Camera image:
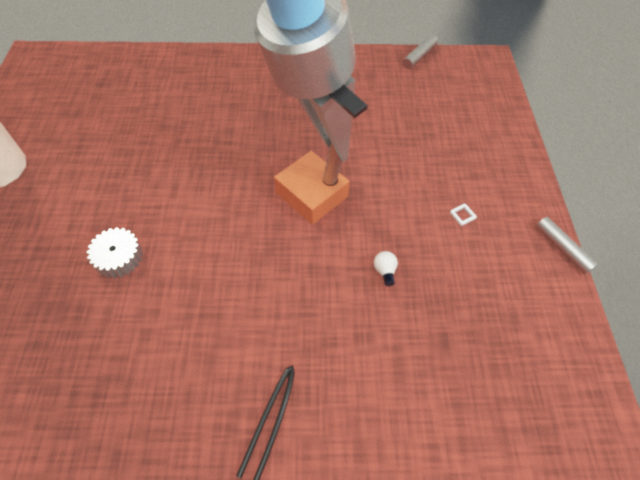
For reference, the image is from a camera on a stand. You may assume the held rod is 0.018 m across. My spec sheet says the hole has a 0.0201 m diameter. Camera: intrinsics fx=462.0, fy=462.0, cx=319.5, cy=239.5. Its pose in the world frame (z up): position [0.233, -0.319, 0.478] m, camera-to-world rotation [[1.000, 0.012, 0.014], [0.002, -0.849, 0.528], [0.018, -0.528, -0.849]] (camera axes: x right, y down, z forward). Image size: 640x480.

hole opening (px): (330, 179)
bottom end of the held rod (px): (329, 178)
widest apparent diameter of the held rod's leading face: 15 px
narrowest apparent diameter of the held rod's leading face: 12 px
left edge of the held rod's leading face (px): (322, 177)
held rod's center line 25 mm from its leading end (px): (332, 167)
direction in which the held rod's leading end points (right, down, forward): [-0.12, 0.41, 0.90]
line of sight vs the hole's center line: 39 degrees
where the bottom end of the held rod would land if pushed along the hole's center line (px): (329, 180)
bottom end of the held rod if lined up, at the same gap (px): (330, 178)

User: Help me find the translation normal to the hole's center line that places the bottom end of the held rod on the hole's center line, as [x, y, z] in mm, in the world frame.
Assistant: [0.7, 0.5, 0.0]

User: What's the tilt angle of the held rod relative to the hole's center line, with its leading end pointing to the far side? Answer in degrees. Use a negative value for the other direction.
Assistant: 7

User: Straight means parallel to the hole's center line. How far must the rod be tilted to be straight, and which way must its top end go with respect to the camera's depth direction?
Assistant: 7 degrees, top end away from the camera

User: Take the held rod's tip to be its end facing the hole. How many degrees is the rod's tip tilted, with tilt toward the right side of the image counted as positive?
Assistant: -6°

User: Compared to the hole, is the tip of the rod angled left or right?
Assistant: Left.

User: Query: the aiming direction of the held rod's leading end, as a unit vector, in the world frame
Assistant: [-0.10, 0.13, -0.99]
